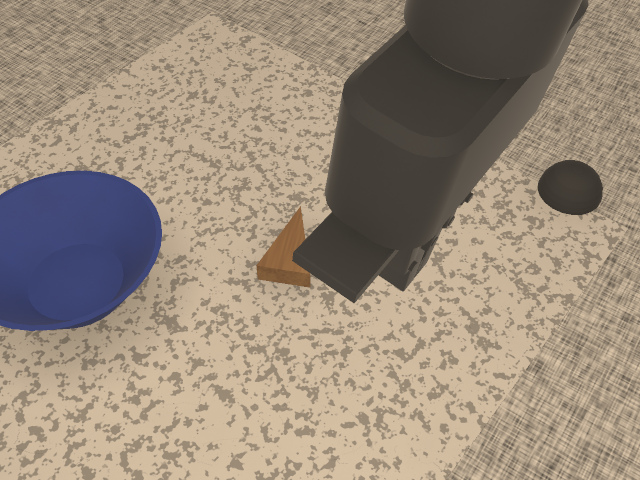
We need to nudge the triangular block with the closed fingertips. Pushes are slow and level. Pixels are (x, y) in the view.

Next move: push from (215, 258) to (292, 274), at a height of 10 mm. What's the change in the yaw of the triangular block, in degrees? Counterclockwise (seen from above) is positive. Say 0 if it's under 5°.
64

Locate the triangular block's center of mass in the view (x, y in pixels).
(289, 254)
